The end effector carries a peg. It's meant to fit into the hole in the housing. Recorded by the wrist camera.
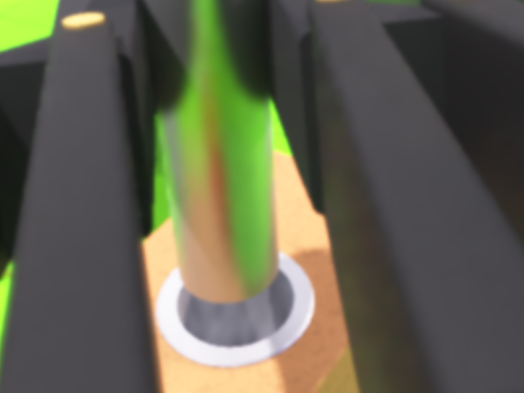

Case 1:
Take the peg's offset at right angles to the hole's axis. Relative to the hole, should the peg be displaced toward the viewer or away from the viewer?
Away from the viewer

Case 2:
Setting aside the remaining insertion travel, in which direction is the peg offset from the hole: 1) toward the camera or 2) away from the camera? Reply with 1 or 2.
1

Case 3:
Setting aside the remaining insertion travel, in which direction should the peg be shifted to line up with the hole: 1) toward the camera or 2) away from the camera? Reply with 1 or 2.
2
